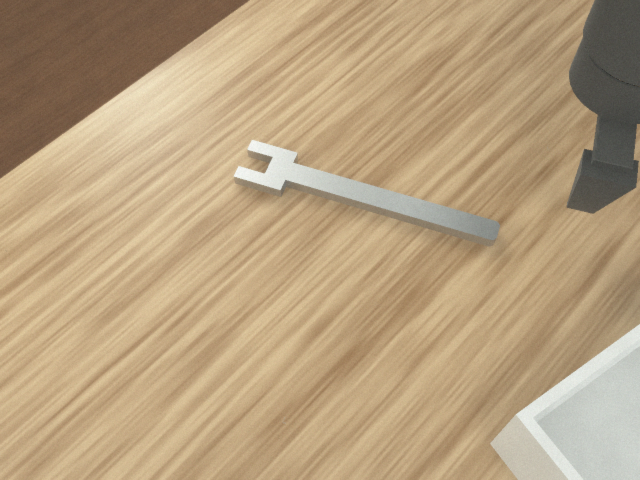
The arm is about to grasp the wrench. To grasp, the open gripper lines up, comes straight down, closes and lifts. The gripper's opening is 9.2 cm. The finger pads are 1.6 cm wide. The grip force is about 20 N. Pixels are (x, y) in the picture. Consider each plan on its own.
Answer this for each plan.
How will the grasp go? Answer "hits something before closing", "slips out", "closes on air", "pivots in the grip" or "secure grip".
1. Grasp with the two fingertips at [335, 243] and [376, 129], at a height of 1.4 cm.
closes on air
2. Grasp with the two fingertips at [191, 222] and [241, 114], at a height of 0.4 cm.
closes on air
